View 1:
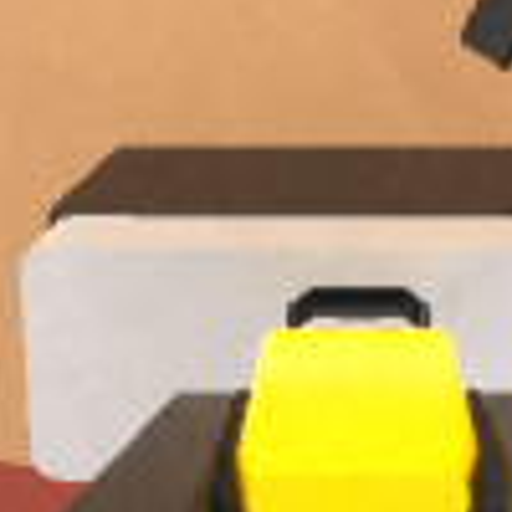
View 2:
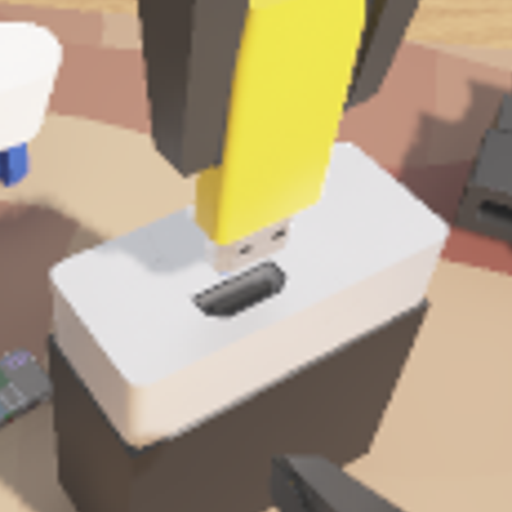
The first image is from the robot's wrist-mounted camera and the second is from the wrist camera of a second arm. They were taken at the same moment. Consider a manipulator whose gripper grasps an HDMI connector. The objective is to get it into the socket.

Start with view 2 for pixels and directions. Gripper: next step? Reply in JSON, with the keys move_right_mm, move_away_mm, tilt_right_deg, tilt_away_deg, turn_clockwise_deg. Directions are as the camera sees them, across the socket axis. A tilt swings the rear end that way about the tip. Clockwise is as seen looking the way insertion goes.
{"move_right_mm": 0.0, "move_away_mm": 0.0, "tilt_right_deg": 0, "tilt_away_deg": 0, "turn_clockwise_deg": 0}
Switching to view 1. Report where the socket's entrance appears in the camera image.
[358, 314]
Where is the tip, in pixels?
[358, 338]
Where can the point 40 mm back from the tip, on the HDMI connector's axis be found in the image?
[358, 481]
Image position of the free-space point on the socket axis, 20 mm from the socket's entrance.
[358, 369]
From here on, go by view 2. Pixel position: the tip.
[249, 252]
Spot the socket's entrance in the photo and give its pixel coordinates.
[243, 291]
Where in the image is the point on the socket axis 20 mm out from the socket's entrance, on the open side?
[258, 201]
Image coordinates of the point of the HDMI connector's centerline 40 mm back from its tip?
[288, 24]
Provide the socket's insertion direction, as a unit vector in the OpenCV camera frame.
[0.02, 0.64, 0.77]
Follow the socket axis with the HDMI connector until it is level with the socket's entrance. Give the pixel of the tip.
[243, 291]
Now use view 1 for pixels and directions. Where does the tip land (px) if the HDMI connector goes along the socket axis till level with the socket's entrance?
[358, 314]
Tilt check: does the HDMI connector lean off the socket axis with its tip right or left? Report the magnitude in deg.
0°
